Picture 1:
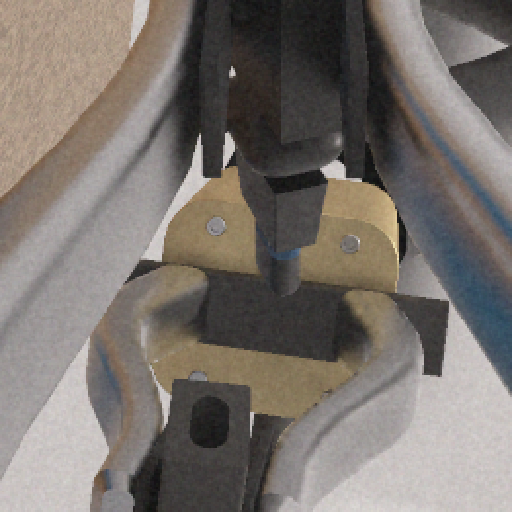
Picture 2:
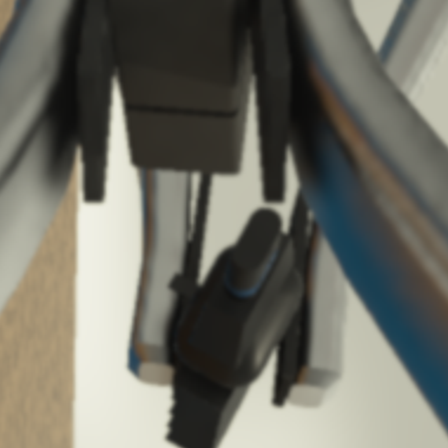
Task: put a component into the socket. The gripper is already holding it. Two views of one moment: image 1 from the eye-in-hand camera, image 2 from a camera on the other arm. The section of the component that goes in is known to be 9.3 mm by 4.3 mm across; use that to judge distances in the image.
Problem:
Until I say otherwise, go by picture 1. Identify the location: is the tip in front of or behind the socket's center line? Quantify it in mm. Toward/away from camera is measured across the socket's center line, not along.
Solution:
Behind, 1.1 mm
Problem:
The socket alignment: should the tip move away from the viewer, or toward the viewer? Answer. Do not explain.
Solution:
Toward
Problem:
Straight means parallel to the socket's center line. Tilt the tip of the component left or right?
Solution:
Left
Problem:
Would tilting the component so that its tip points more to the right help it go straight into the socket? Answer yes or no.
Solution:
no
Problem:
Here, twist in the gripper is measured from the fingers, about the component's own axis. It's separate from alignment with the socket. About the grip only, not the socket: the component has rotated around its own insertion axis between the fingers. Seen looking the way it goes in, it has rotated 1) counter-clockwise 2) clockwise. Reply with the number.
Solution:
1
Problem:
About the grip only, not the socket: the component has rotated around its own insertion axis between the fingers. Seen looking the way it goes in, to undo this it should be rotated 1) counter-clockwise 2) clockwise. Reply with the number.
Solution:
2
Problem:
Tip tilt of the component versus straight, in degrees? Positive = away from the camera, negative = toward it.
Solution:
+6°
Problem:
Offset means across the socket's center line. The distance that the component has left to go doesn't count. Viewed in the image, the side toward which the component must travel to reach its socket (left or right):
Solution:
Left
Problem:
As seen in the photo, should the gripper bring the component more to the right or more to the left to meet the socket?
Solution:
It should bring it more to the left.
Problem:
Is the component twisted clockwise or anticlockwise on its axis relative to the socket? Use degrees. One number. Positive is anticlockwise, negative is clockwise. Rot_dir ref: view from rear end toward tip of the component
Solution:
21
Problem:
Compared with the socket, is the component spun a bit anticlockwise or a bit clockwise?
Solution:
anticlockwise
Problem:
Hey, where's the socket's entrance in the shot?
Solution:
(209, 421)
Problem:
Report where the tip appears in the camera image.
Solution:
(277, 274)
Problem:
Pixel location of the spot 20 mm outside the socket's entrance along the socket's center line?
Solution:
(224, 309)
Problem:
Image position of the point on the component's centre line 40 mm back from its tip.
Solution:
(278, 20)
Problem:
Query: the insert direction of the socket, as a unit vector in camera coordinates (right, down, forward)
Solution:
[-0.13, 0.91, 0.40]
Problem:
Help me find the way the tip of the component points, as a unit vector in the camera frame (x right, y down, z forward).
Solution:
[-0.01, 0.87, 0.49]
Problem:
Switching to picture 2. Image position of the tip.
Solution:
(257, 238)
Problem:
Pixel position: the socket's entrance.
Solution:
(194, 106)
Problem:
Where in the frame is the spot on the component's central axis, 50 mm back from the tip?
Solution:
(224, 372)
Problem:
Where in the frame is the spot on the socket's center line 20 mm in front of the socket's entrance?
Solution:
(202, 202)
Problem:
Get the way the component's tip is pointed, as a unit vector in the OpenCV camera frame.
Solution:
[0.06, -0.56, -0.83]
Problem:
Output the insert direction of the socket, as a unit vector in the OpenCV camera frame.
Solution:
[-0.05, -0.65, -0.76]
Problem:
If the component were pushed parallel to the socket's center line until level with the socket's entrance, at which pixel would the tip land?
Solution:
(253, 116)
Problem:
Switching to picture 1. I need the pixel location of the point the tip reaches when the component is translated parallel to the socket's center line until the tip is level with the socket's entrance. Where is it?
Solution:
(254, 422)
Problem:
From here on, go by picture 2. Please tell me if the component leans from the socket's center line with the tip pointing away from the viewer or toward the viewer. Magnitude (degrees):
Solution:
Toward, 7 degrees
